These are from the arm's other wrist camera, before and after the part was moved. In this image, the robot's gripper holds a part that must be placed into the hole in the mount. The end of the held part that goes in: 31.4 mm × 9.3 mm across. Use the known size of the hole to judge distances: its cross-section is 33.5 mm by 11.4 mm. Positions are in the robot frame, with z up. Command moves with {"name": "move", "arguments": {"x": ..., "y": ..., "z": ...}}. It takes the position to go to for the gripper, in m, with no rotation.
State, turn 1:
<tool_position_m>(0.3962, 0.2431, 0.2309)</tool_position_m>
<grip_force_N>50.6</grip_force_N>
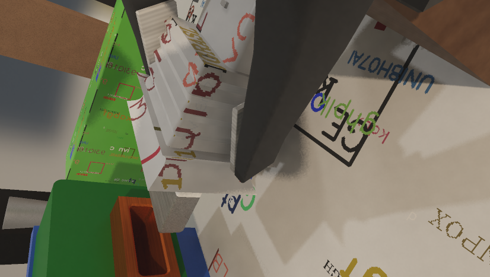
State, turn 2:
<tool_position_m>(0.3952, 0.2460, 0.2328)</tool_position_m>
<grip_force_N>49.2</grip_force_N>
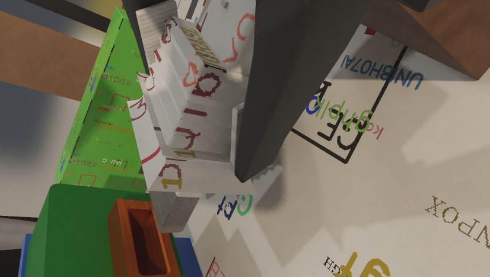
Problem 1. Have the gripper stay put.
{"name": "move", "arguments": {"x": 0.3952, "y": 0.2460, "z": 0.2328}}
